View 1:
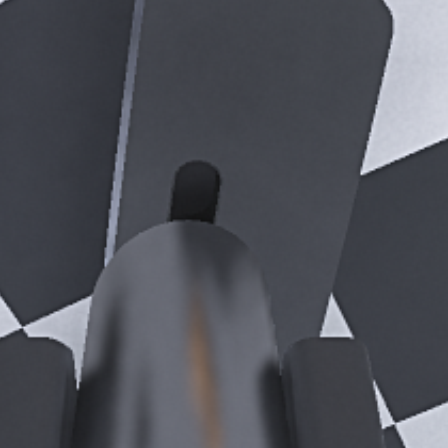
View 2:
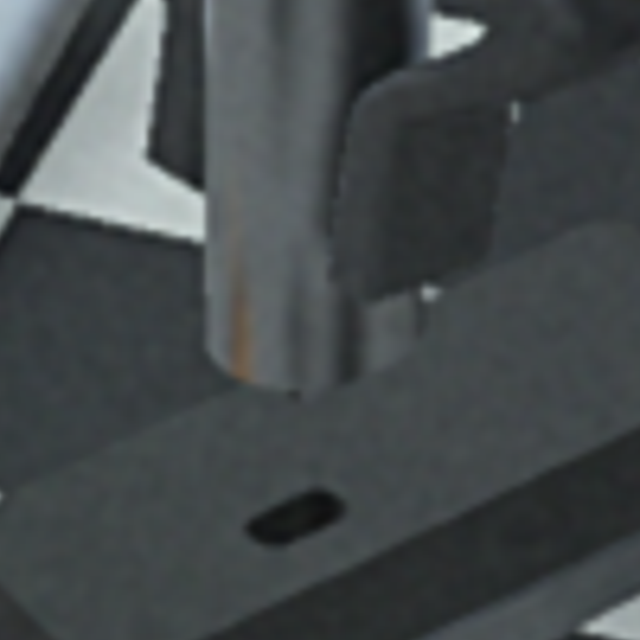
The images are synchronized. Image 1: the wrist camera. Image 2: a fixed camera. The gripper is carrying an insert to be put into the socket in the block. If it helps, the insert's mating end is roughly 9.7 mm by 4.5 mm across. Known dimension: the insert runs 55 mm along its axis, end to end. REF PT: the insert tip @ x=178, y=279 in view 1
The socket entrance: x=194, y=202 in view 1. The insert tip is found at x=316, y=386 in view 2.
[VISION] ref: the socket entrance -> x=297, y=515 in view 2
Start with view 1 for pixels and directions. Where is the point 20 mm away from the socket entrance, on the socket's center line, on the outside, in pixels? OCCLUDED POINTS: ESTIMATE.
x=197, y=288
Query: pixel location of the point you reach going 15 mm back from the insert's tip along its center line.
x=178, y=361
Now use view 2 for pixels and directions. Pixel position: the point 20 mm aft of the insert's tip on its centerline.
x=317, y=221
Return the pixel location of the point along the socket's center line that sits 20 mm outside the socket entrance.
x=297, y=355
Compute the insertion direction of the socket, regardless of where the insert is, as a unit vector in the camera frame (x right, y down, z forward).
[-0.02, 0.82, 0.58]
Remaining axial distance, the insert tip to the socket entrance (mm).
17 mm
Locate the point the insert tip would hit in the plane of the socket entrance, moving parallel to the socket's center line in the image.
x=316, y=522
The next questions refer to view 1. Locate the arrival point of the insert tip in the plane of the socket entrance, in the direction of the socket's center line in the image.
x=178, y=208
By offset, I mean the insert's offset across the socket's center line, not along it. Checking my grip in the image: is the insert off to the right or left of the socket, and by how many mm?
Left, 2 mm
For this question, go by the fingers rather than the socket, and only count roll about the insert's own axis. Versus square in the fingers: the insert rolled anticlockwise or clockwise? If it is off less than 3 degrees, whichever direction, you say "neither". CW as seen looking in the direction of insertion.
Clockwise
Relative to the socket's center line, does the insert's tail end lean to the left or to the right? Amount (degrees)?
0 degrees
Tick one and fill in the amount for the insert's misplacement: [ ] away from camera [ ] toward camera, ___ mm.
Away from camera, 1 mm
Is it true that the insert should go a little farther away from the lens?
No
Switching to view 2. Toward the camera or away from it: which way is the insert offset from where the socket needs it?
Toward
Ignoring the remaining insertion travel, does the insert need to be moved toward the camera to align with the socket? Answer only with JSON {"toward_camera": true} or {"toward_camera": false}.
{"toward_camera": false}
